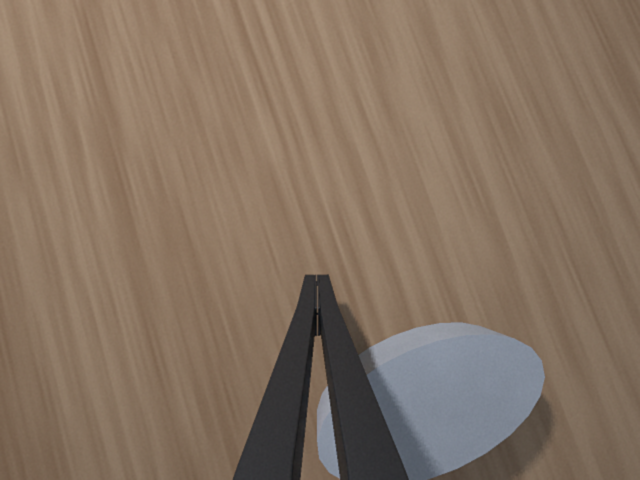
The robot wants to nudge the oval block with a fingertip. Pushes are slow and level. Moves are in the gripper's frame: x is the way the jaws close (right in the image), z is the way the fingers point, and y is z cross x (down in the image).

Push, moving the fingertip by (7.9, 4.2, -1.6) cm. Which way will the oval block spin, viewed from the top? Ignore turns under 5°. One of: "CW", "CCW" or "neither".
CW

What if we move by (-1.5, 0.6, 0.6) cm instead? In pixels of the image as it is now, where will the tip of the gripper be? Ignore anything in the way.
(287, 293)

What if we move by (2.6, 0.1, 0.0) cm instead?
(370, 287)

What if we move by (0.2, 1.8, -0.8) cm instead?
(322, 328)
